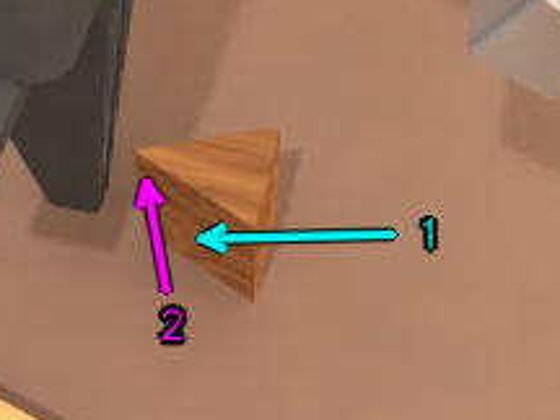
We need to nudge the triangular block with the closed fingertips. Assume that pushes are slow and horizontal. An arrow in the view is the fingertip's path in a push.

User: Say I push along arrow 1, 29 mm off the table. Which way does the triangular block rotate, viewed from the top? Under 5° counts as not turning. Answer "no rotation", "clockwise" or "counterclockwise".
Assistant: clockwise
